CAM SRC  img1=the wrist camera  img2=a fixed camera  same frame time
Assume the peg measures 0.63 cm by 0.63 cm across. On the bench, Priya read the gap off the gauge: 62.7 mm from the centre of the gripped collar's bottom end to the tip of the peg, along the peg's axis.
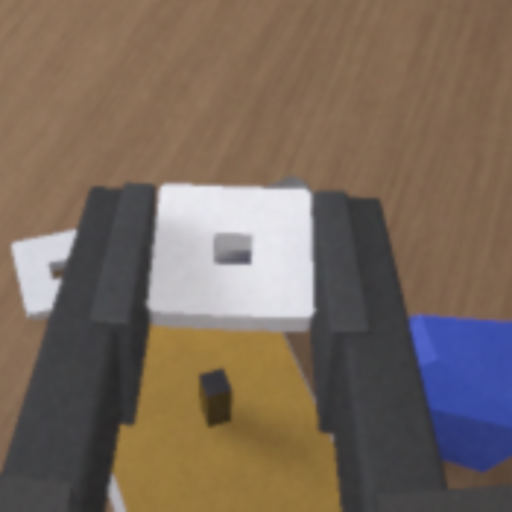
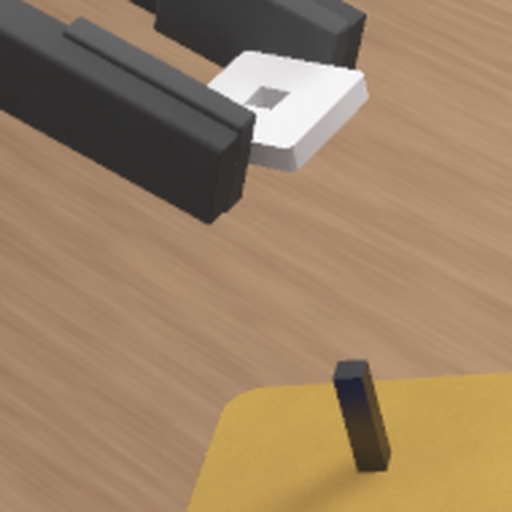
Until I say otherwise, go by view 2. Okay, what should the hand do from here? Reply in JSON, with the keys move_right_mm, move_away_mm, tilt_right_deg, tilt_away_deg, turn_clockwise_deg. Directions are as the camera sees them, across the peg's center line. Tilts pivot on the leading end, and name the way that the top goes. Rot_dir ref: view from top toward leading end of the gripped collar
{"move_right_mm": 2.1, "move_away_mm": 2.7, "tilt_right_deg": -2, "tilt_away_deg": 2, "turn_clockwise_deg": -21}
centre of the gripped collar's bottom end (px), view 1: (232, 264)
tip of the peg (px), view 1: (215, 382)
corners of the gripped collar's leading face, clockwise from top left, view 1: (162, 200), (307, 206), (311, 332), (149, 326)
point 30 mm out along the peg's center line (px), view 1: (214, 334)
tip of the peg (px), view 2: (349, 369)
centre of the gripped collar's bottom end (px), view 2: (272, 123)
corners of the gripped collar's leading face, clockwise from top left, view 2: (172, 149), (251, 75), (370, 97), (295, 174)
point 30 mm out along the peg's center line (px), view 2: (318, 251)
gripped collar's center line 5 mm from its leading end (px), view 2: (267, 101)
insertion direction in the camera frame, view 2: [0.10, 0.79, 0.61]
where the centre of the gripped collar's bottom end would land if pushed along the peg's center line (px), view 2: (341, 378)
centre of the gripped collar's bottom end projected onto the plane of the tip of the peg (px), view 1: (229, 382)

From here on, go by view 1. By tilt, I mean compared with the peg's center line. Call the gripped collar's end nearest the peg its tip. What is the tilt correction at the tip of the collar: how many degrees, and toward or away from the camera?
2.6° away from the camera
